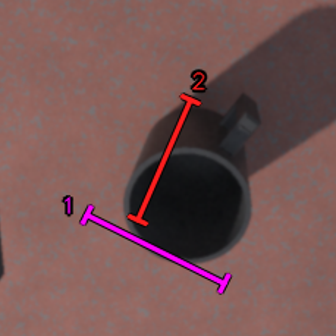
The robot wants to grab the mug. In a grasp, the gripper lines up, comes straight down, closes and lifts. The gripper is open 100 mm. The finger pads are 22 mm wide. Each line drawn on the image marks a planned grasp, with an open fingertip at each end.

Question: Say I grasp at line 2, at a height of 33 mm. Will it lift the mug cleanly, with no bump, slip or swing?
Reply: Yes
